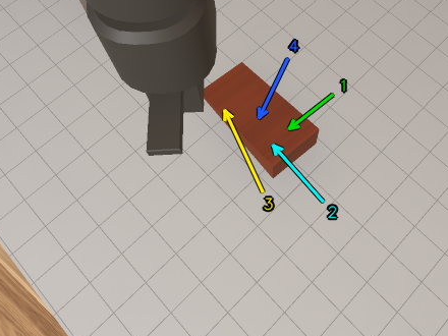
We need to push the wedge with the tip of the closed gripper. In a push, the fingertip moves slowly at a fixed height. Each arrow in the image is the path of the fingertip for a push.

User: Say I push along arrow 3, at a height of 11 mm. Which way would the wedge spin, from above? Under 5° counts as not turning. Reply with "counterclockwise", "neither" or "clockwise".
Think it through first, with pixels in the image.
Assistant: The push goes from (262, 191) to (225, 110).
In the image, it goes mostly up.
The center of mass is at (266, 124).
The push's line passes left of the center of mass.
Pushing up, left of the center of mass, turns it clockwise.
Answer: clockwise
